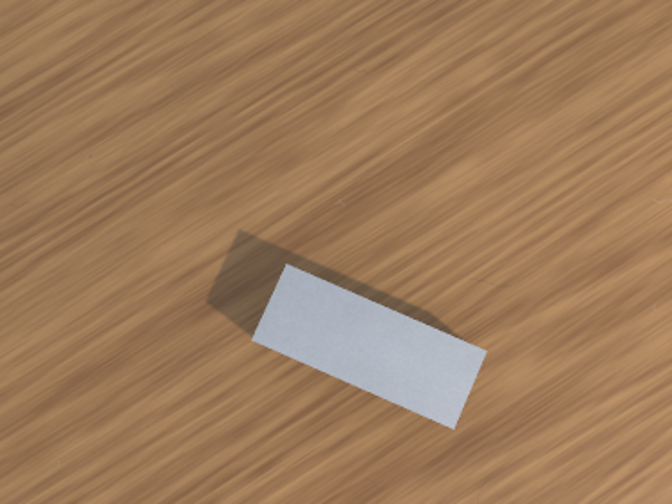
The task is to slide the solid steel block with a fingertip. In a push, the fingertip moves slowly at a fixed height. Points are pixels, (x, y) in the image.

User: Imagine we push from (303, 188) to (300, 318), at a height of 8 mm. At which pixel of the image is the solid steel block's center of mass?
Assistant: (370, 347)

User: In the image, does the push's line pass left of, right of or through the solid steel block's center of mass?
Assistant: Left of it

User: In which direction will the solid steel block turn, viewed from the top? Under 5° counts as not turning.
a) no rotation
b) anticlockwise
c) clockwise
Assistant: b
